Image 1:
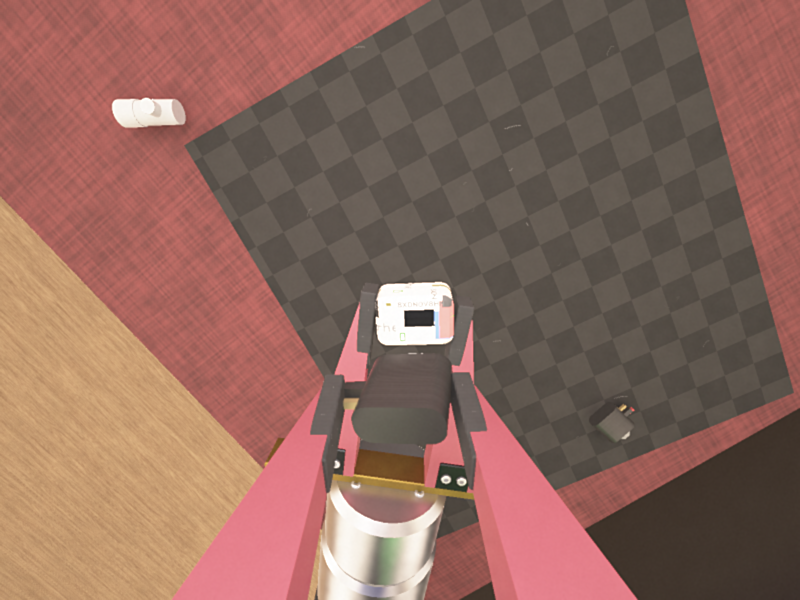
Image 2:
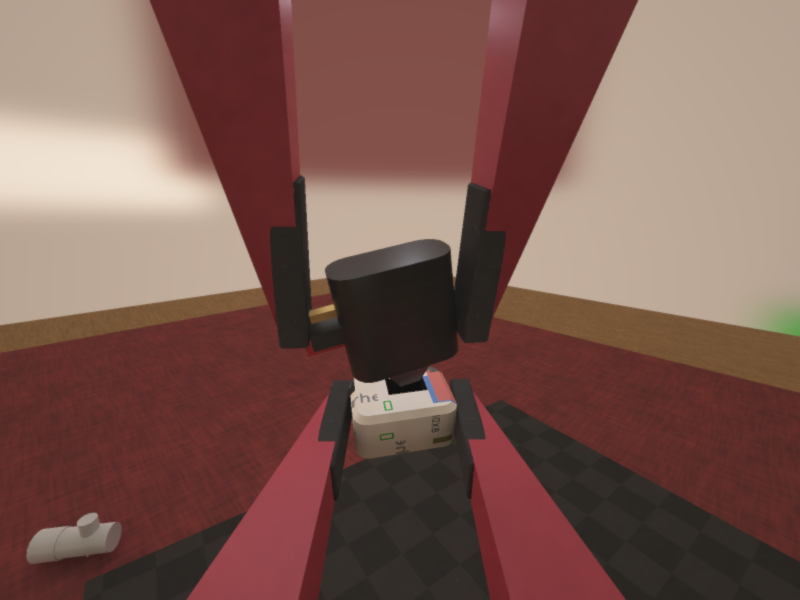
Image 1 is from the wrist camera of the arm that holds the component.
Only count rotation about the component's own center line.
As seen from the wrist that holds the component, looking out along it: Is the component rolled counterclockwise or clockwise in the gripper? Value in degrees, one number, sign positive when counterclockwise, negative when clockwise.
9

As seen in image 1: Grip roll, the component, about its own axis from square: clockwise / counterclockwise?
counterclockwise

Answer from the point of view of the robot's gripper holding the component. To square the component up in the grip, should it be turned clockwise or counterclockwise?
clockwise
